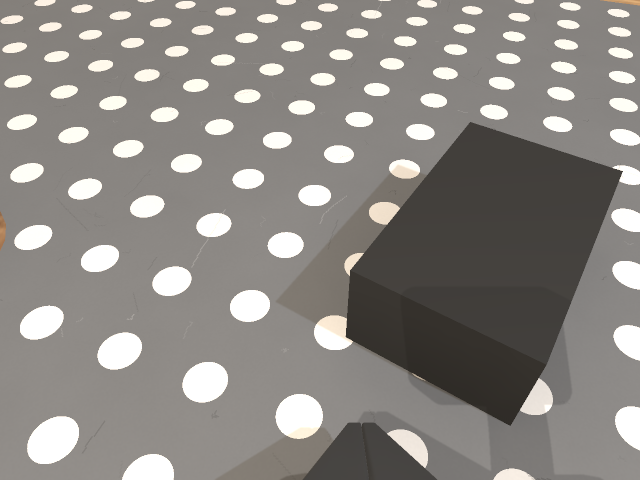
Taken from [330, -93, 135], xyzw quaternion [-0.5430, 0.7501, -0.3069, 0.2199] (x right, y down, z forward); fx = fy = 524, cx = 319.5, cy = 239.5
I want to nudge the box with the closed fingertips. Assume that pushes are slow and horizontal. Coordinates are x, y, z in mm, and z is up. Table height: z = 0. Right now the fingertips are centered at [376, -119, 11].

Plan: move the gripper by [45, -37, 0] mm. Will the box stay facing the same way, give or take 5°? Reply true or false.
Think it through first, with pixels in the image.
The push goes from [360, 447] to [420, 274].
In the image, it goes mostly up.
The center of mass is at [487, 252]. Projected to the push's height, it's at [484, 262].
The push's line passes left of the center of mass.
Pushing up, left of the center of mass, turns it clockwise.
Answer: false
